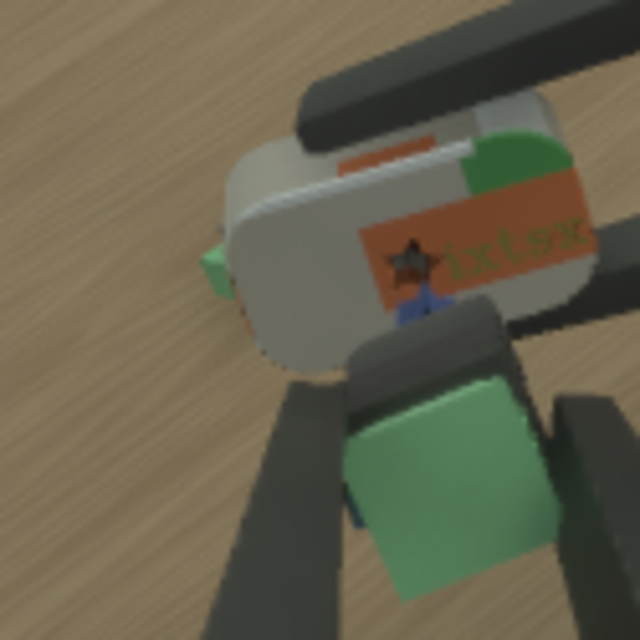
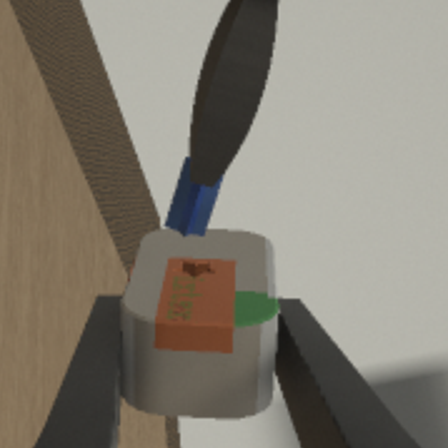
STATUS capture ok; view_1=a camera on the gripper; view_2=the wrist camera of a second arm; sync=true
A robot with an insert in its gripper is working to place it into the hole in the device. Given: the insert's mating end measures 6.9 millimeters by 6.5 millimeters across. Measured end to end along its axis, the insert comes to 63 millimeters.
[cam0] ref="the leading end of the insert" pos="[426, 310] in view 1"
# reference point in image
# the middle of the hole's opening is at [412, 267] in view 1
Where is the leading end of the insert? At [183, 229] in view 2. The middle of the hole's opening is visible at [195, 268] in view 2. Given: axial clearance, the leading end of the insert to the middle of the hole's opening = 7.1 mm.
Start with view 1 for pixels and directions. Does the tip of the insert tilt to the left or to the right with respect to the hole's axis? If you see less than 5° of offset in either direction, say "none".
none
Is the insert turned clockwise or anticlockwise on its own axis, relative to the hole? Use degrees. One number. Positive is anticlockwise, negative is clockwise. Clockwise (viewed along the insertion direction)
7
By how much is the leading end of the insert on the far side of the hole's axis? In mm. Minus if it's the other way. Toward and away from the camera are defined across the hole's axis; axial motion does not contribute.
2.0
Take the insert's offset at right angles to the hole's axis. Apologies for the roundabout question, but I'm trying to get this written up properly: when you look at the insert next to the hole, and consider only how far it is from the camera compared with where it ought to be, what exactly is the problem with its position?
It's too far from the camera
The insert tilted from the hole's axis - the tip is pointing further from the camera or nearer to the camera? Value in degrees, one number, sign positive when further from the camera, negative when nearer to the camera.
15
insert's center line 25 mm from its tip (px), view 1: [435, 369]
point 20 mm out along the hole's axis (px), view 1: [427, 352]
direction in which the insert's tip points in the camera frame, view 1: [-0.02, -0.22, 0.97]
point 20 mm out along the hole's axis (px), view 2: [198, 152]
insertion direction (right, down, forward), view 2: [-0.02, 0.93, 0.37]
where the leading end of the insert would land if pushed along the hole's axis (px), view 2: [182, 269]
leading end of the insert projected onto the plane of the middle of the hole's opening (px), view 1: [421, 281]
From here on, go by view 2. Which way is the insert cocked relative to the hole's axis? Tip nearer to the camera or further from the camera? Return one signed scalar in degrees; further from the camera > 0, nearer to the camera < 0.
2
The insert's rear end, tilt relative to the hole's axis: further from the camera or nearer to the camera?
nearer
